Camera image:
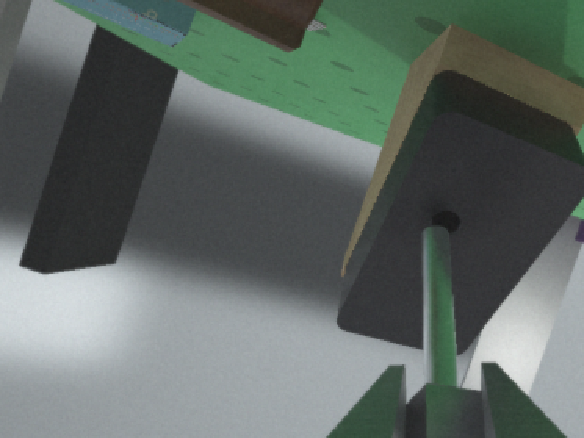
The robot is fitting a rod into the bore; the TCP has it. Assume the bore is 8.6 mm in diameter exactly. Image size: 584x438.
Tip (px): (435, 234)
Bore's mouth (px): (445, 223)
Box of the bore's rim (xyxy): [431, 212, 460, 234]
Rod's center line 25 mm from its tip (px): (438, 309)
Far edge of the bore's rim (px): (445, 234)
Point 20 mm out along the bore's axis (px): (447, 271)
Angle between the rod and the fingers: 32°

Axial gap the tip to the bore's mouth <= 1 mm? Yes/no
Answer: No
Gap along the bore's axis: 5.5 mm
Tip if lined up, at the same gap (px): (446, 235)

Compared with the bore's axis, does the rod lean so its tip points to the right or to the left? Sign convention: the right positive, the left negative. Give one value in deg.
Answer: -1

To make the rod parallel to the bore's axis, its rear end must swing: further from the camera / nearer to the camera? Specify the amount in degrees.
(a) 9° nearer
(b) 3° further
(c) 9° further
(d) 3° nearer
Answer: a

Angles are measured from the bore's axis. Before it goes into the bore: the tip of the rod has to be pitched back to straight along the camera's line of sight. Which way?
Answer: Away from the lens
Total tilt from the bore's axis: 9°
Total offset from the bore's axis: 3.1 mm
